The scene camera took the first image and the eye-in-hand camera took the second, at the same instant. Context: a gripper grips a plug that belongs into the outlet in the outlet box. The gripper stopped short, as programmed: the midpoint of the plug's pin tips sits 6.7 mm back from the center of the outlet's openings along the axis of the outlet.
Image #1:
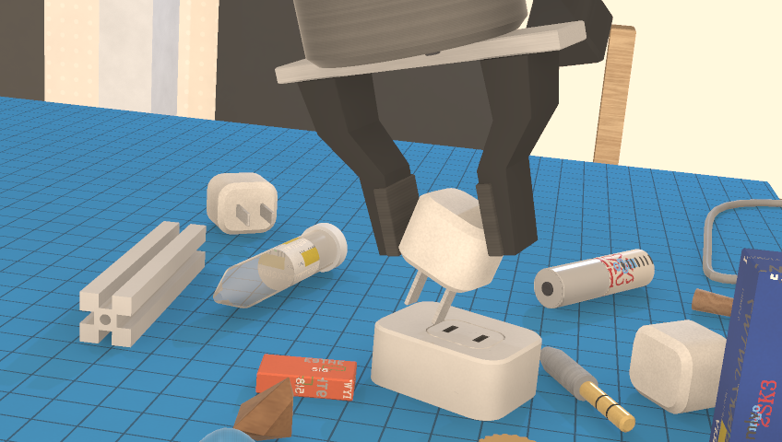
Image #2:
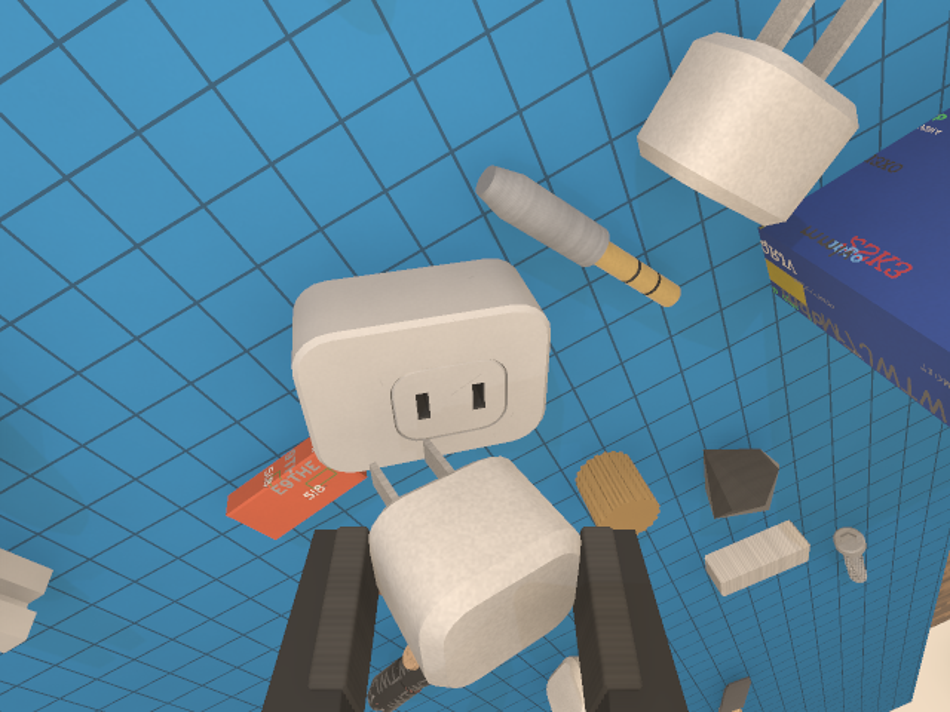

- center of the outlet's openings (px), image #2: (451, 401)
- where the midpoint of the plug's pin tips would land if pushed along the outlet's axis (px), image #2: (396, 439)
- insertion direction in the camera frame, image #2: [-0.24, -0.59, 0.77]

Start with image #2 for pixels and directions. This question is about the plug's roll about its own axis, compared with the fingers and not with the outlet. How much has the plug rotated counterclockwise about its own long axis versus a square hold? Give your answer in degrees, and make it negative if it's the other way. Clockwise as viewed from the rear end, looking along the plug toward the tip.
+2
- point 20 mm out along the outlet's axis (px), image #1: (470, 281)
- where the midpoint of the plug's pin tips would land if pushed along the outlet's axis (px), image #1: (422, 330)
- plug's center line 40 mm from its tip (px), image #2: (503, 604)
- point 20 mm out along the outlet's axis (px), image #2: (472, 467)
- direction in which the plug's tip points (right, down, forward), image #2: [-0.53, -0.47, 0.71]

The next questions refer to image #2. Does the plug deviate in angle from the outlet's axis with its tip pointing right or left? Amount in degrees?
left, 18°

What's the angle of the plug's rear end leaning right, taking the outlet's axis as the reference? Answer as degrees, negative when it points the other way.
+18
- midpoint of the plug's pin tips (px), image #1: (423, 312)
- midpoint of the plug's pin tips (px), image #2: (400, 460)

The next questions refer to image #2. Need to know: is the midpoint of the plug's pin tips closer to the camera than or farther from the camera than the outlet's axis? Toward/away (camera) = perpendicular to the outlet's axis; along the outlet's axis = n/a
farther

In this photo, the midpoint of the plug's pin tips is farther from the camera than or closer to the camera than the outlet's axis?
farther
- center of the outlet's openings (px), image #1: (465, 333)

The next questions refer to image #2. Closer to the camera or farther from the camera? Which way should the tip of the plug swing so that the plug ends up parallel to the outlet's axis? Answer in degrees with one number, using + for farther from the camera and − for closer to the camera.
-1
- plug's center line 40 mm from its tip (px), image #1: (465, 217)
